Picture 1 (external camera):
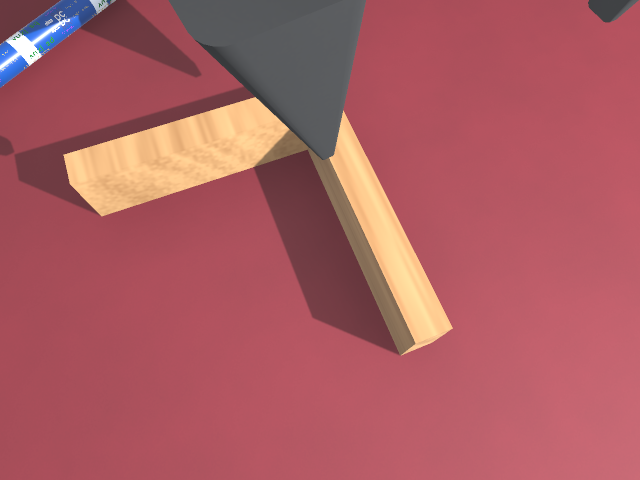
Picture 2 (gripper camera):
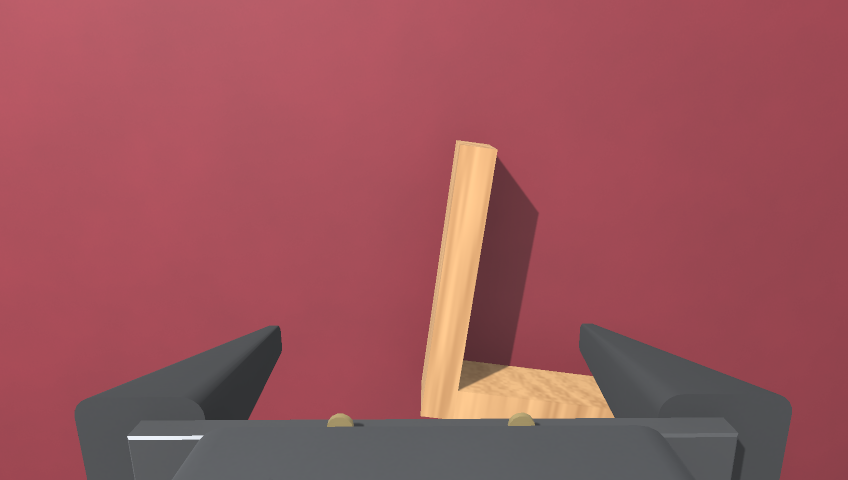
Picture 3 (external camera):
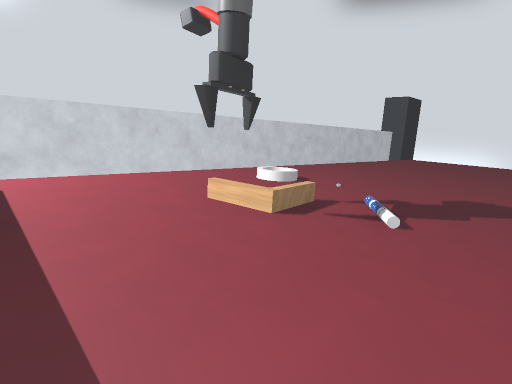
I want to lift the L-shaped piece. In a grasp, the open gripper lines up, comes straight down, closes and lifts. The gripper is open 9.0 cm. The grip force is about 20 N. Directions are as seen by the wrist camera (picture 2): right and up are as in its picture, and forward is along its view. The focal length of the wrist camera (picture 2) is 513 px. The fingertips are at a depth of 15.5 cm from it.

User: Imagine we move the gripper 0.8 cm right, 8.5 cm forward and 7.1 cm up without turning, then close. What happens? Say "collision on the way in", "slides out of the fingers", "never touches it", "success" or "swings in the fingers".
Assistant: success
